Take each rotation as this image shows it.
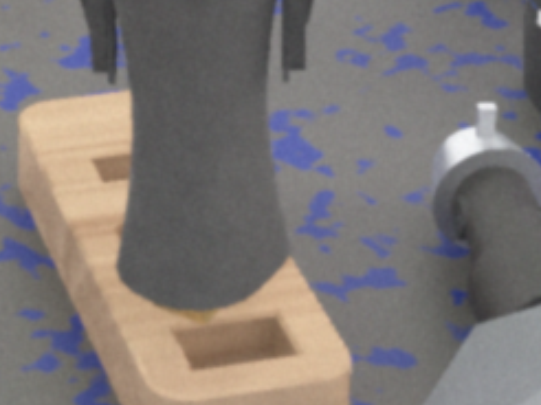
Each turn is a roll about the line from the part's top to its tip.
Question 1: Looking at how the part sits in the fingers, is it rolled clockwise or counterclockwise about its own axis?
Clockwise
